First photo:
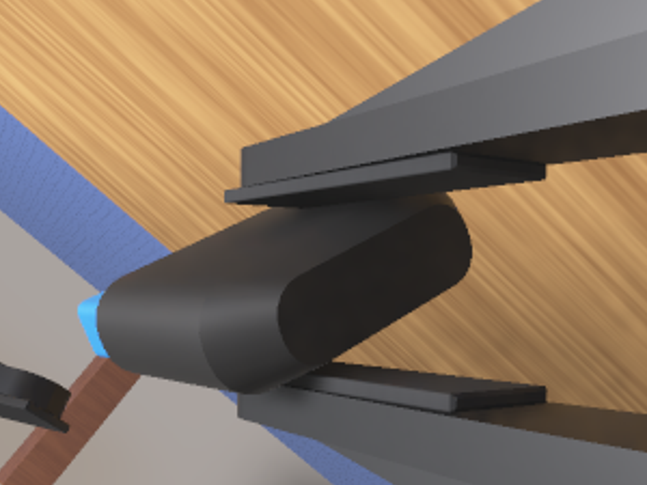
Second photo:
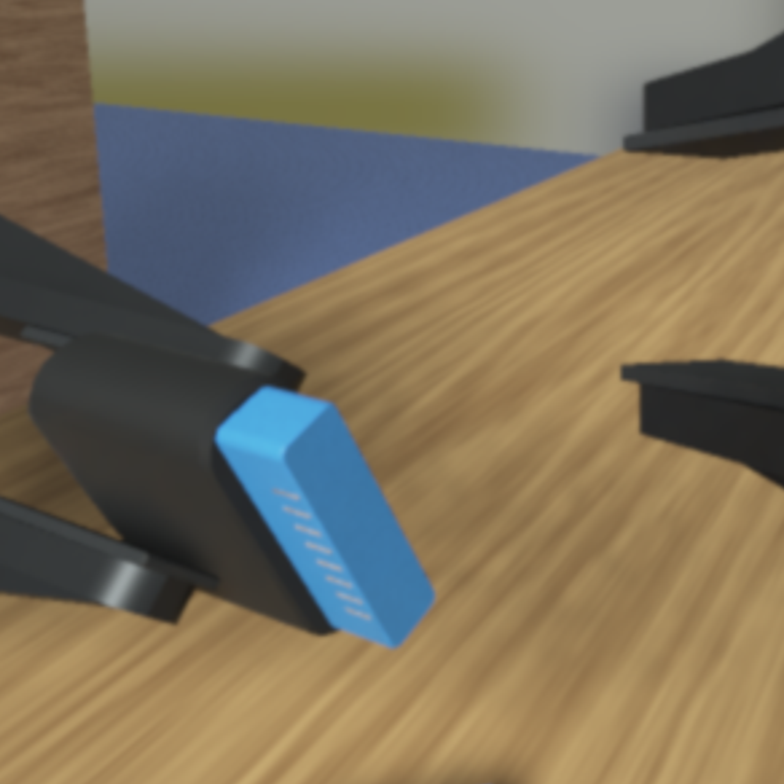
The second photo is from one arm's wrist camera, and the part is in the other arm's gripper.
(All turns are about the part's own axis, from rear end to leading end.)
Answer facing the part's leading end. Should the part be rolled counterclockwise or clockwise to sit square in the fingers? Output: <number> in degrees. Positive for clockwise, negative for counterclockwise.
-25
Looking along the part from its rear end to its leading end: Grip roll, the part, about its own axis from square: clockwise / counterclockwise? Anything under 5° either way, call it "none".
counterclockwise
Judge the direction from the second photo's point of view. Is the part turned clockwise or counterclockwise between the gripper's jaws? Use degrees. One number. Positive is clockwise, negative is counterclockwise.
25
